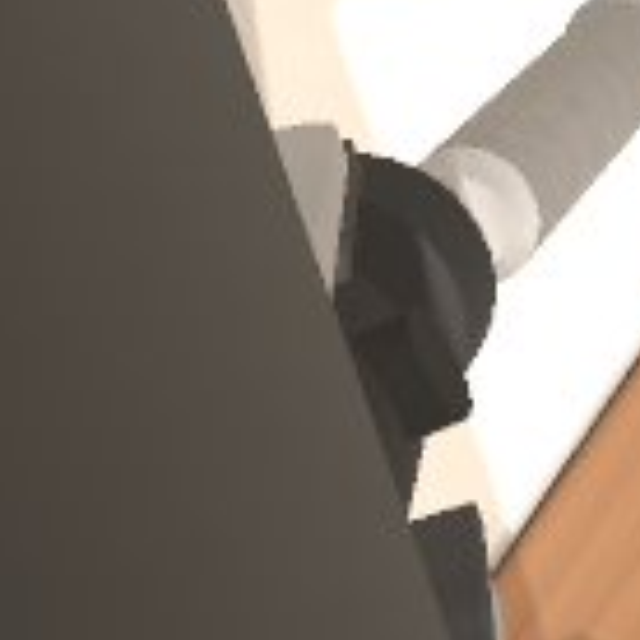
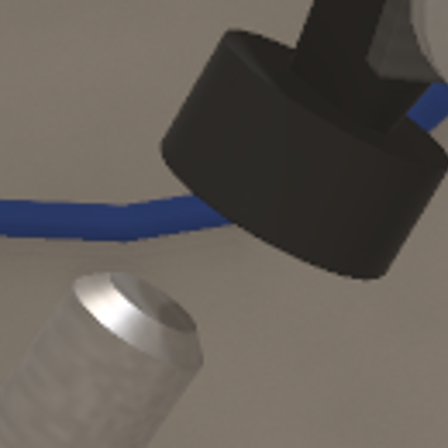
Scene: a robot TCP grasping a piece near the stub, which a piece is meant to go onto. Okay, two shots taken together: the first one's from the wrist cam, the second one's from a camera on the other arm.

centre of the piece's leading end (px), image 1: (367, 280)
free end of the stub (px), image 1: (461, 225)
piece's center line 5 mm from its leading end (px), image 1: (350, 301)
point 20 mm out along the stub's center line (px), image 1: (382, 306)
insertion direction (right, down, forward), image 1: [0.31, -0.34, 0.89]
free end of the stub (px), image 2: (153, 302)
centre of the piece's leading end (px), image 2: (272, 210)
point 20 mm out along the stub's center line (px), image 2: (296, 93)
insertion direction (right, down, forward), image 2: [-0.57, 0.81, 0.14]
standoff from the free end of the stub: 10.8 mm
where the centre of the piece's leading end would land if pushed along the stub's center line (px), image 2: (196, 319)
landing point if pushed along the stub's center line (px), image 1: (410, 237)

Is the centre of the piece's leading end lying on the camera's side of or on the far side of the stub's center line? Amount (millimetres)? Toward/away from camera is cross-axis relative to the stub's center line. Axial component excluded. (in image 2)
2.7 mm to the far side

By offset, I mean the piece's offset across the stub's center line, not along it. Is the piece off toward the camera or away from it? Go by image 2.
away

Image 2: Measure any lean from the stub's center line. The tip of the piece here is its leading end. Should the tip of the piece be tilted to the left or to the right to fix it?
The tip should be tilted to the left.

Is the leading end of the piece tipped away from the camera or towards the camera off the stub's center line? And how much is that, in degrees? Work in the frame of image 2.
1° away

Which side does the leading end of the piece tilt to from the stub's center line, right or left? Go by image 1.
left
